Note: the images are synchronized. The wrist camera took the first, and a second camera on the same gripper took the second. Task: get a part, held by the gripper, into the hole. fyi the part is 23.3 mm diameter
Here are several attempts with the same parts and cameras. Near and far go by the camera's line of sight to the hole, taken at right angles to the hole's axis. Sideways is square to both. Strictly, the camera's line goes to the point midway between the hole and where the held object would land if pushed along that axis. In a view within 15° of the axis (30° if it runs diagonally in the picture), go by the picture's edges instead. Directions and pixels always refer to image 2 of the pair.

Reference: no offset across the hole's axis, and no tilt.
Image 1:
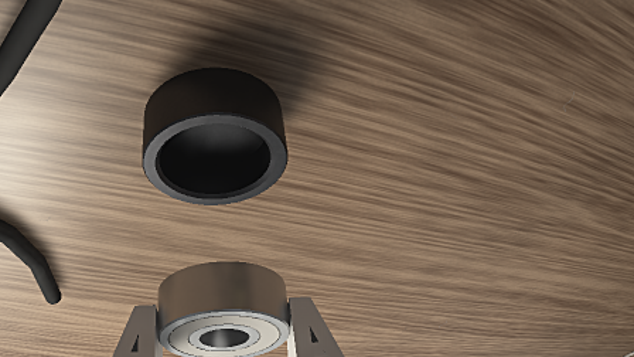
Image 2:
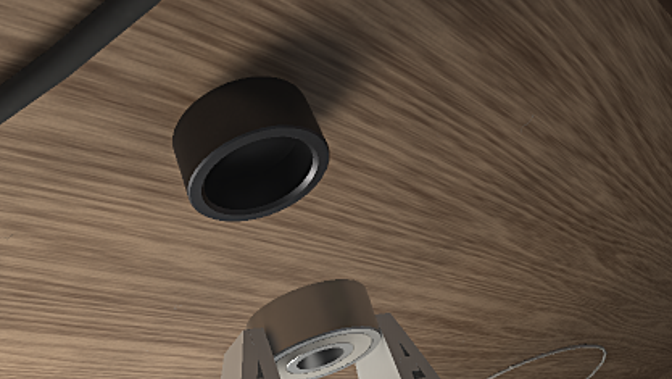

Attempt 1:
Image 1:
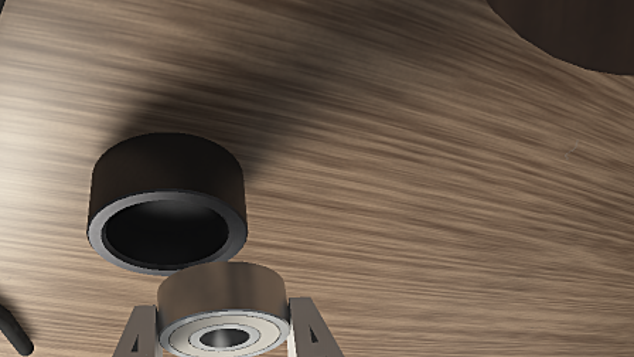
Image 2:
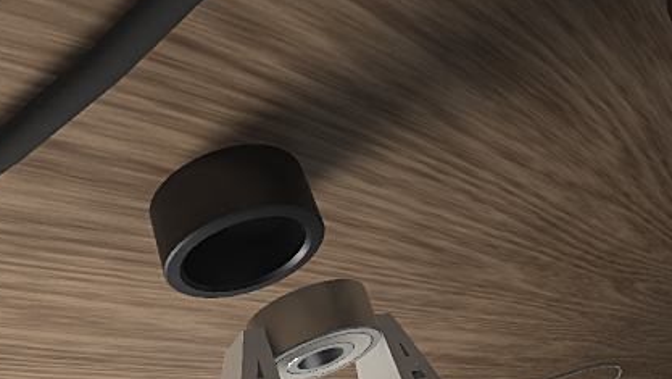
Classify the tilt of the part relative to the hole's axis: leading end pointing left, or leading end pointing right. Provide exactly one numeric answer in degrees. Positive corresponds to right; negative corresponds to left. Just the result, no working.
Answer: -1
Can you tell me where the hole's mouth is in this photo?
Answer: [246, 257]
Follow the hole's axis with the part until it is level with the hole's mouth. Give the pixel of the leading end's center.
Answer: [288, 259]

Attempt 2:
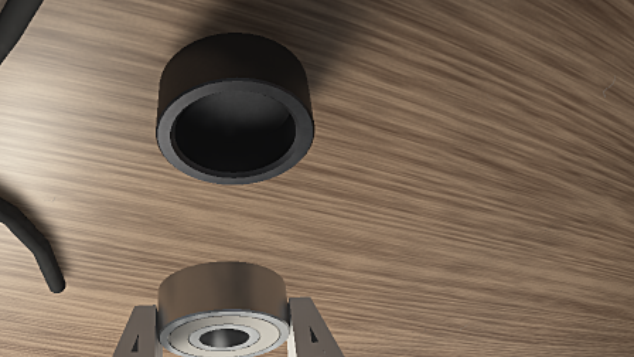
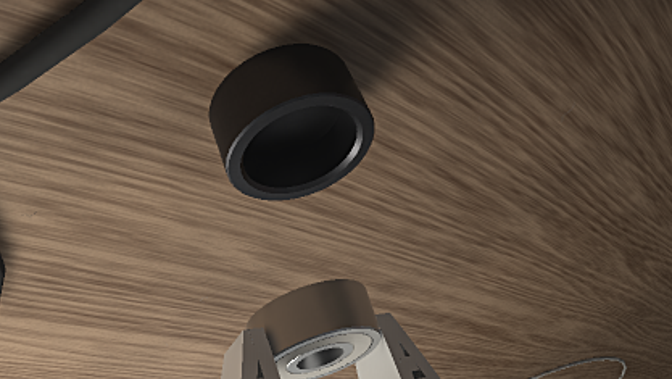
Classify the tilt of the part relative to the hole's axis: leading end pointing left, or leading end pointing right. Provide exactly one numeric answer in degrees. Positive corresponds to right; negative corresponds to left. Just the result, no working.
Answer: -1
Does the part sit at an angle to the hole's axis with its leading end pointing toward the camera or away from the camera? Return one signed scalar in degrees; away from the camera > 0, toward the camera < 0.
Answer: -1
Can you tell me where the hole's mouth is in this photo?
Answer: [302, 152]
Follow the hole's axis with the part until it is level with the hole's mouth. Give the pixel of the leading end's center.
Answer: [268, 189]
